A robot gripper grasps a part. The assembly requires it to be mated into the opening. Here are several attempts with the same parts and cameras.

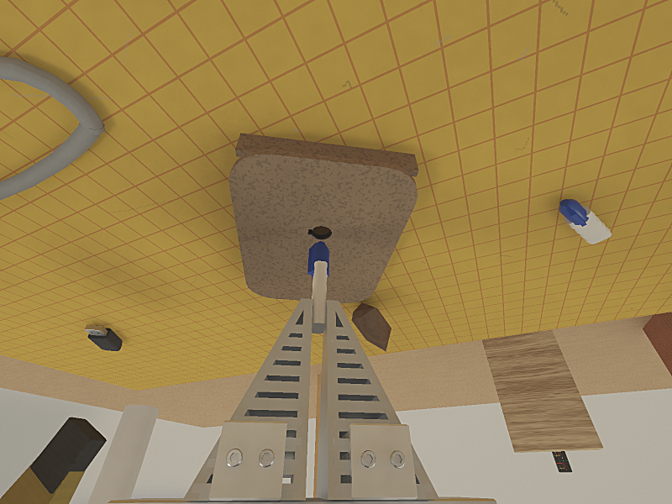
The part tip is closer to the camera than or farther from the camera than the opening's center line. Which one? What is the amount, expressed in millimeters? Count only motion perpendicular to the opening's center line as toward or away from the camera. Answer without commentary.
0 mm
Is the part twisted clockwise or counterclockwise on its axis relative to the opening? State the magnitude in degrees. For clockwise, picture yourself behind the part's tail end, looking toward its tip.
0°
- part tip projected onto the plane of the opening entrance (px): (321, 233)
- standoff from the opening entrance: 6 mm

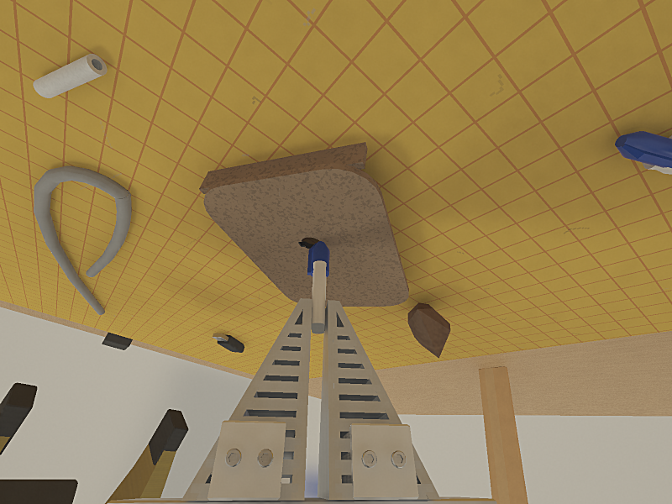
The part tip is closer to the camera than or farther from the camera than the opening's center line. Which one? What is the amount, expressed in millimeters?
closer, 2 mm
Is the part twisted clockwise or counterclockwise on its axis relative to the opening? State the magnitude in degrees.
clockwise, 19°
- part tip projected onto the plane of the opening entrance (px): (321, 242)
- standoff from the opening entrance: 0 mm

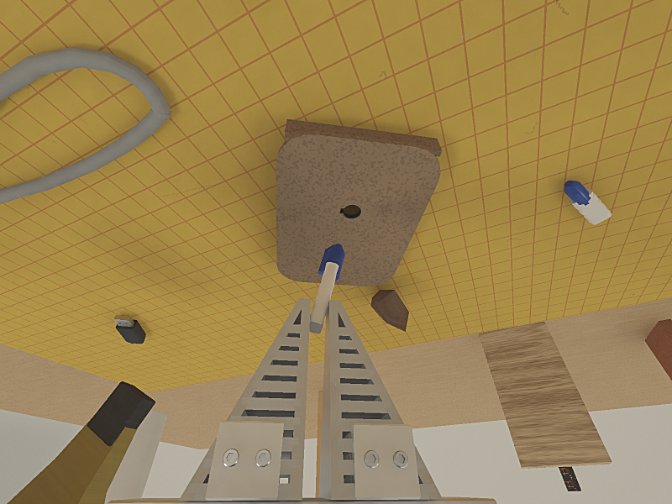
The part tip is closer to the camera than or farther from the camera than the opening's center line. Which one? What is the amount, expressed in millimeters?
closer, 4 mm
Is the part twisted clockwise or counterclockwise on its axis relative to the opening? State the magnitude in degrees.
counterclockwise, 1°
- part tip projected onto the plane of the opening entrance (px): (337, 206)
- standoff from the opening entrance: 27 mm

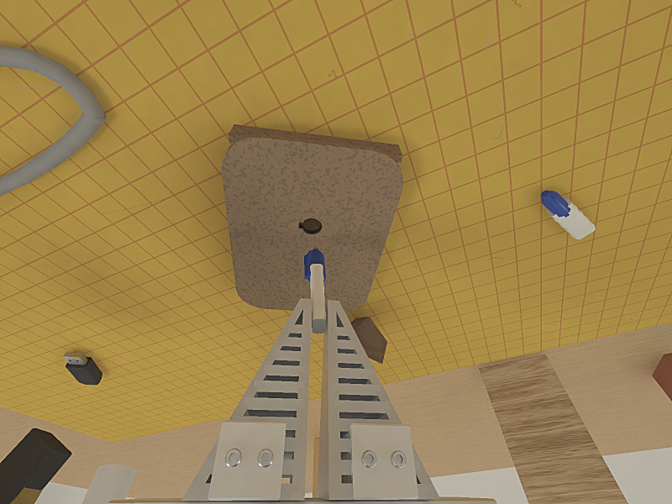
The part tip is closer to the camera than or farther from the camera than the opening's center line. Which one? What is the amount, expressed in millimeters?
farther, 7 mm
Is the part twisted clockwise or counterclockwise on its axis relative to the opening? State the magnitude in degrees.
counterclockwise, 5°
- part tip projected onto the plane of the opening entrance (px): (315, 238)
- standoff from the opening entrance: 10 mm

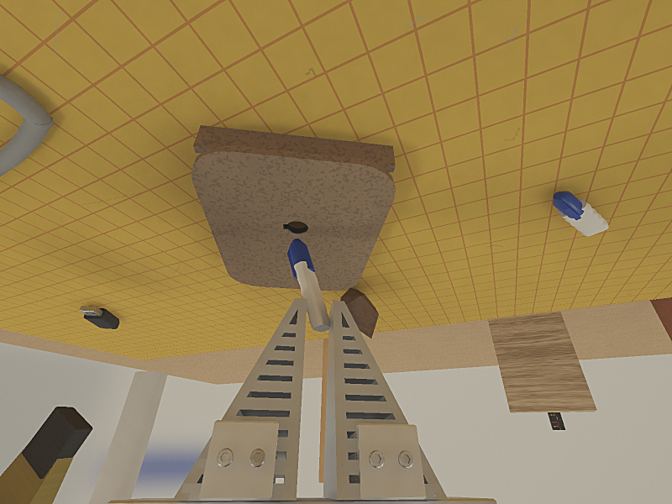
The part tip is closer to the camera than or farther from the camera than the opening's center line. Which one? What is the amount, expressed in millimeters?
farther, 2 mm
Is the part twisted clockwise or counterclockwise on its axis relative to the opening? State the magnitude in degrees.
counterclockwise, 30°
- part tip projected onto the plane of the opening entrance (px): (297, 229)
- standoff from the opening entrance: 6 mm

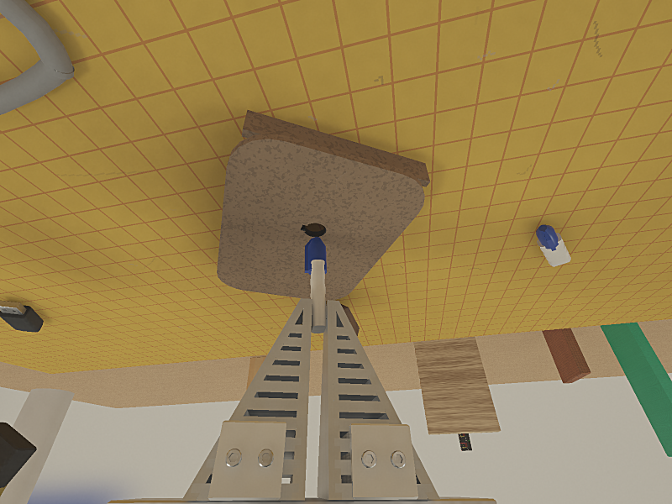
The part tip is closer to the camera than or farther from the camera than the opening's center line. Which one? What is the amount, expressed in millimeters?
farther, 4 mm
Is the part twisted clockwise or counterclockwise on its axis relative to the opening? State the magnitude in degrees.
counterclockwise, 12°
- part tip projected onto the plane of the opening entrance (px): (316, 235)
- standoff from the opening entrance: 2 mm

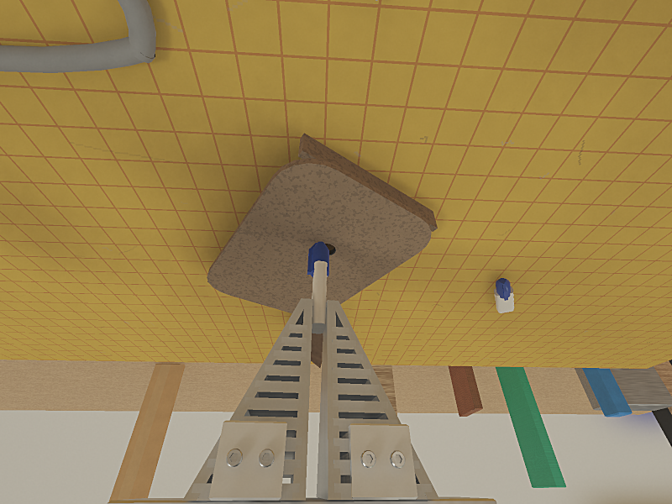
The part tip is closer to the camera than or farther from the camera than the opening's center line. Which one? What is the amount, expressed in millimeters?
closer, 5 mm
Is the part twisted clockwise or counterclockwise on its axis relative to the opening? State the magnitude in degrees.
counterclockwise, 27°
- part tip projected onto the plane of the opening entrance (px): (320, 243)
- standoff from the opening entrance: 0 mm

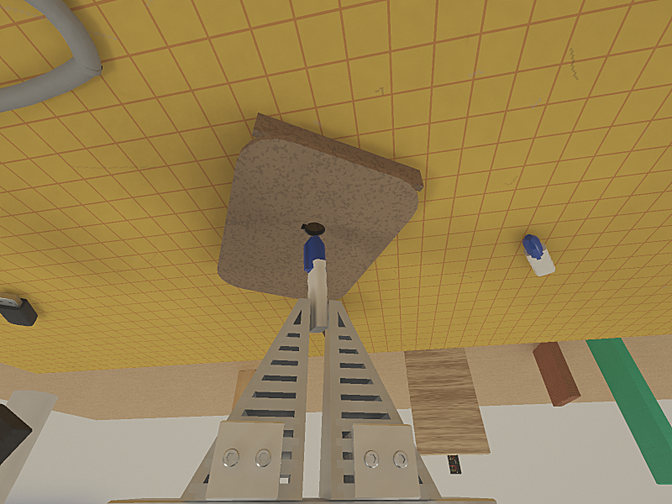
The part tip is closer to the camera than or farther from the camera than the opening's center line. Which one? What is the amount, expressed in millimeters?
closer, 3 mm
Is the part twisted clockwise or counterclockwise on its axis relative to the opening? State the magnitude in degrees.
clockwise, 2°
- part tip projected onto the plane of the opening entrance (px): (316, 225)
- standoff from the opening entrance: 7 mm
